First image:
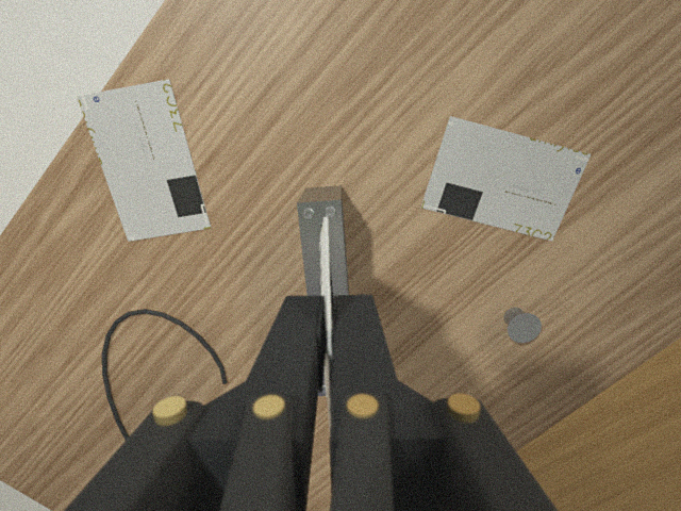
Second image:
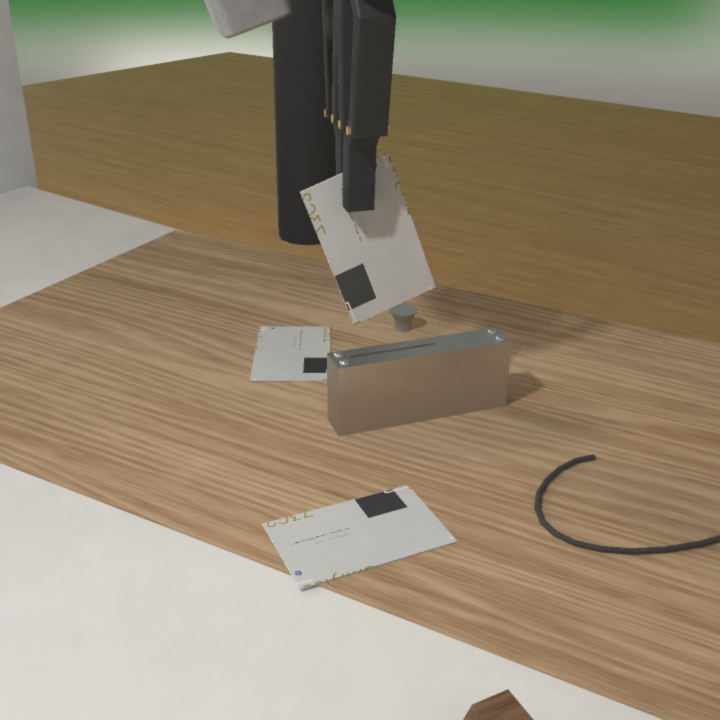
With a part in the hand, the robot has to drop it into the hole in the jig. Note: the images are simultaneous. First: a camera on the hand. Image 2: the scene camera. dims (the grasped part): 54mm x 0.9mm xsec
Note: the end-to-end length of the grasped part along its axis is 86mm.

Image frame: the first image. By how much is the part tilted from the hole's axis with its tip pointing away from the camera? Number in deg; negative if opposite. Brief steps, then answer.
If it were straight, the part would be seen about 26° from end-on
It's seen about 6° from end-on
Its back end leans 26 - 6 = 20° nearer to the camera, so its tip points further from the camera
Answer: +20

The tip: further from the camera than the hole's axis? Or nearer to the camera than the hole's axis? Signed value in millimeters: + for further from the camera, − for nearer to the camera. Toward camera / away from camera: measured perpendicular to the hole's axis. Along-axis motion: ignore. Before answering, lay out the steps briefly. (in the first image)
The first image: tip at (322, 300), hole at (328, 277)
The second image: tip at (394, 306), hole at (394, 350)
Let g be the gap along the axis, d the offset away from the first image's camera, and s the offset to the right in the first image
s ≈ -1.6 mm
In the first image it looks 10.7 mm out along the axis: 0.38 g + 0.93 d + 0.01 s = 10.7
In the second image it looks 26.1 mm out along the axis: 0.89 g + 0.09 d + 0.44 s = 26.1
Solving: g = 30.2 mm, d = -0.8 mm
Answer: -0.8

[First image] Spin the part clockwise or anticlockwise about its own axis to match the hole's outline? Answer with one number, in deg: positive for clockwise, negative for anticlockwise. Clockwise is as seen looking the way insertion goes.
-3

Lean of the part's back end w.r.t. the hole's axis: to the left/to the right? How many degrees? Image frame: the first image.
2° right

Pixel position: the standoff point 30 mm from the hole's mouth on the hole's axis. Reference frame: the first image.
(325, 302)

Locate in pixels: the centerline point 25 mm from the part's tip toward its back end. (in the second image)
(381, 269)

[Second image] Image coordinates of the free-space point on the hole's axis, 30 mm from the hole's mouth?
(395, 304)

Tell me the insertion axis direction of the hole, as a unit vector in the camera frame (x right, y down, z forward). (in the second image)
[-0.01, 0.89, 0.46]

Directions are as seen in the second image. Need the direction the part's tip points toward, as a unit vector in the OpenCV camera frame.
[0.34, 0.83, 0.45]

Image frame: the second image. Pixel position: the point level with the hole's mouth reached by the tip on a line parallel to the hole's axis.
(393, 351)

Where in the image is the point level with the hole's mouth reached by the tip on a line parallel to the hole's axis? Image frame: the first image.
(325, 275)
